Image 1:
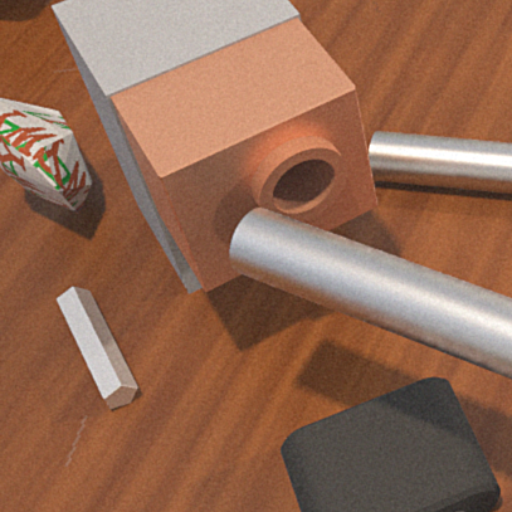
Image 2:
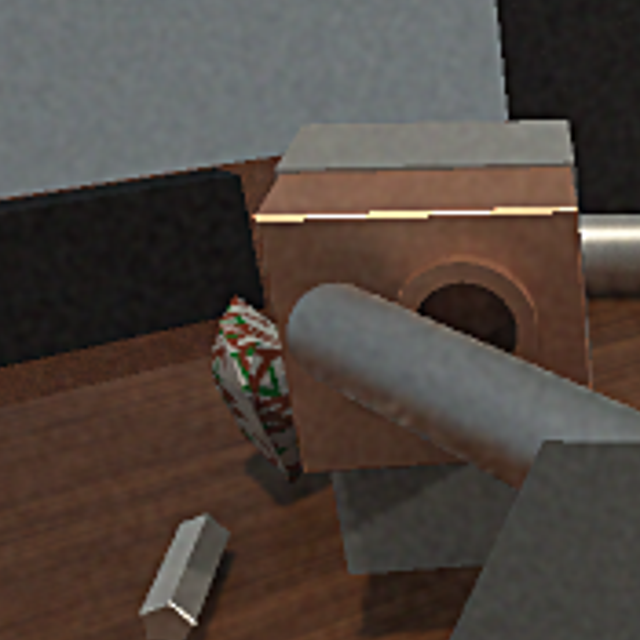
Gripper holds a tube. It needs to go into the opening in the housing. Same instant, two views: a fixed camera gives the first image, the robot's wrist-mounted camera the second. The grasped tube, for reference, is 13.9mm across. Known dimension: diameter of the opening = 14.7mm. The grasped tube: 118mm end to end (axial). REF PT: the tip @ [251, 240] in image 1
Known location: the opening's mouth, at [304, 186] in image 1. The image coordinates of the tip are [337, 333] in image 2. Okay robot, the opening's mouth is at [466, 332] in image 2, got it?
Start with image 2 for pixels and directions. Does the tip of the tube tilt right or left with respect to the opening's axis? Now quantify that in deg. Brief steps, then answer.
Tip at [337, 333]
50 mm back along its center line: [528, 427]
If it were straight, that would be at [291, 474]
The difference has a component of 223.4 px right
At about 9.43 px/mm, that's 223.4 / 9.43 = 23.7 mm
Its tail end leans asin(23.7 / 50) = 28° that way, so its tip points left
Final answer: 28 degrees left
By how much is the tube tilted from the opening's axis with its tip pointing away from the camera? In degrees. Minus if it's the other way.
12
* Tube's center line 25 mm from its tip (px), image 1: [356, 280]
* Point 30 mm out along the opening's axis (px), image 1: [371, 278]
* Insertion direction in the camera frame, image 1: [-0.55, -0.60, 0.58]
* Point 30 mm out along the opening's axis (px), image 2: [460, 402]
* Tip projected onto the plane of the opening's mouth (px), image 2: [344, 311]
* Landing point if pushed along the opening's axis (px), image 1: [230, 208]
